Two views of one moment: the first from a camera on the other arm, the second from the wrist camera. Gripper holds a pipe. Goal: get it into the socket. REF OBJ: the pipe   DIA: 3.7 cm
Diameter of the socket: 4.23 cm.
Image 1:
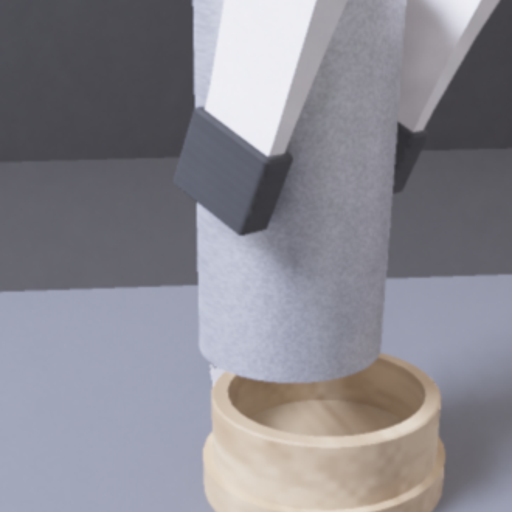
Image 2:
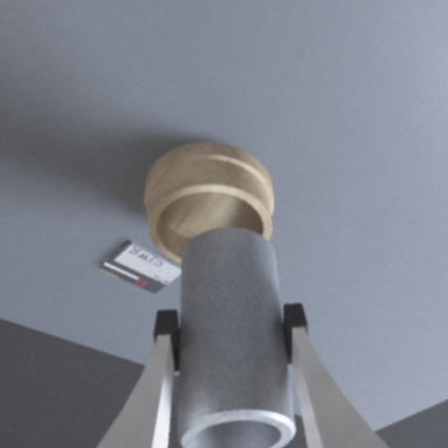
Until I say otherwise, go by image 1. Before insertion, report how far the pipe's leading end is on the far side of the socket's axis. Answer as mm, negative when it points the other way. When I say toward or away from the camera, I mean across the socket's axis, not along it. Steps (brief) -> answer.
Image 1: tip at (291, 343), socket at (327, 388)
Image 2: tip at (228, 260), socket at (211, 231)
Let g be the gap along the axis, d the offset away from image 1's camera, and s the offset to the right in image 1
s ≈ -7.8 mm
In image 1 it looks 9.2 mm out along the axis: 0.9 g + 0.43 d + 0.01 s = 9.2
In image 2 it looks 6.6 mm across the axis (right is positive): -0.77 d - 0.64 s = 6.6
Solving: g = 11.3 mm, d = -2.1 mm
Answer: -2.1
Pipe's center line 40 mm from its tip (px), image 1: (297, 148)
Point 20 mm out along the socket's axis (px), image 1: (330, 301)
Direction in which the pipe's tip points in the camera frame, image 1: [-0.08, 0.93, 0.37]
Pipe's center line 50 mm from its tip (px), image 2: (234, 369)
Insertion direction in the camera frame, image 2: [-0.11, -0.81, 0.57]
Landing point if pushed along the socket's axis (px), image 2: (227, 238)
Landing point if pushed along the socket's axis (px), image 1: (291, 392)
